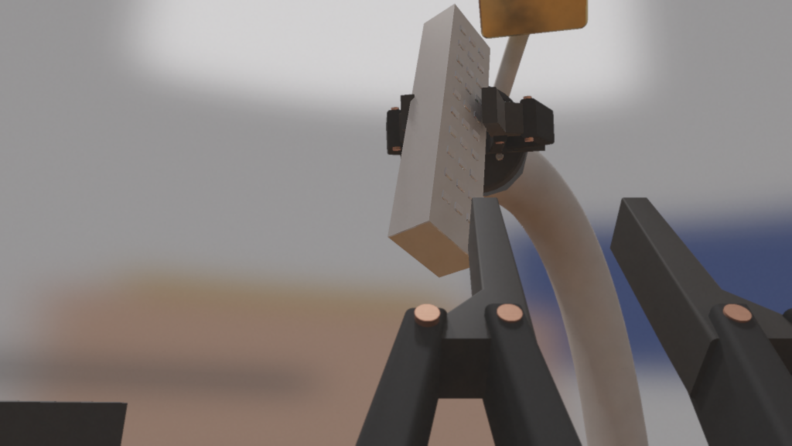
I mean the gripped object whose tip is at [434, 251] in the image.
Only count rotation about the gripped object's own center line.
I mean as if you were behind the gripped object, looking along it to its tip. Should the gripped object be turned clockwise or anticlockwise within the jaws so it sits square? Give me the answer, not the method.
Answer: anticlockwise
